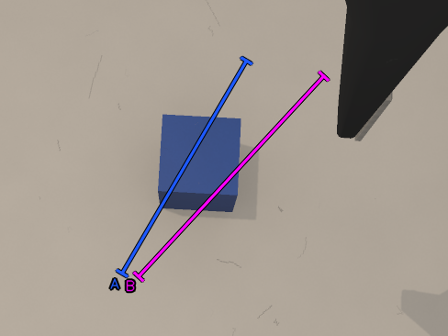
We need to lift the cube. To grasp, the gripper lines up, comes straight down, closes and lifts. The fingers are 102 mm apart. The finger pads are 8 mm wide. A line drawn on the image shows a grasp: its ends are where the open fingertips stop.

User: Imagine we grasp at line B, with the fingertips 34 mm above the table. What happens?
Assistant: The fingers miss it, and close on air.
